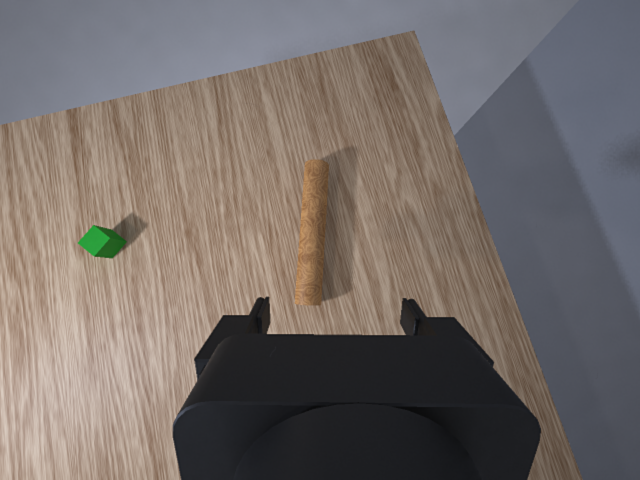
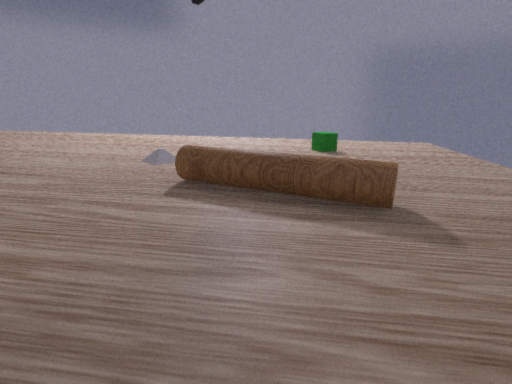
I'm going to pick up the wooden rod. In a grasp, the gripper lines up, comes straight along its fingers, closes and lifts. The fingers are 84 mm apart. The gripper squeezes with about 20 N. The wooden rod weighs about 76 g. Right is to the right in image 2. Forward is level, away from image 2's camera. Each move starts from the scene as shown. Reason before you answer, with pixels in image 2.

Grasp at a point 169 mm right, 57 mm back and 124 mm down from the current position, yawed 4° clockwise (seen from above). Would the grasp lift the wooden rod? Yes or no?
Open fingertips: (420, 186) and (423, 162)
Their height above the table: 26 mm
Way in: clear.
Between the pads: nothing. They close 2 mm to the side of it.
Answer: No

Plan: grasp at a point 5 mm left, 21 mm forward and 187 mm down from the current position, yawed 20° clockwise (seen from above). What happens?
Open fingertips: (137, 231) and (216, 209)
Their height above the table: -37 mm
Way in: a finger hits the table at (116, 183).
Answer: A finger hits the table on the way in.

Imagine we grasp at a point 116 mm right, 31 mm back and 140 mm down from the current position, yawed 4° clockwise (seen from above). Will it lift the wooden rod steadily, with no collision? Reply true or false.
Open fingertips: (308, 200) and (341, 175)
Their height above the table: 9 mm
Way in: clear.
The fingers overlap it by 28 mm from their tips.
Width at the pads: 30 mm
Once gripped, the pads press on it head-on.
Weight: about 76 g
Center of mass: (275, 172)
The pads can hold that.
Answer: true

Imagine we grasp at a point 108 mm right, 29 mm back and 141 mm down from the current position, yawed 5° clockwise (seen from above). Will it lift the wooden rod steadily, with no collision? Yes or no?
Open fingertips: (294, 200) and (332, 175)
Their height above the table: 9 mm
Way in: clear.
The fingers overlap it by 28 mm from their tips.
Width at the pads: 30 mm
Once gripped, the pads press on it head-on.
Weight: about 76 g
Center of mass: (275, 172)
The pads can hold that.
Answer: Yes
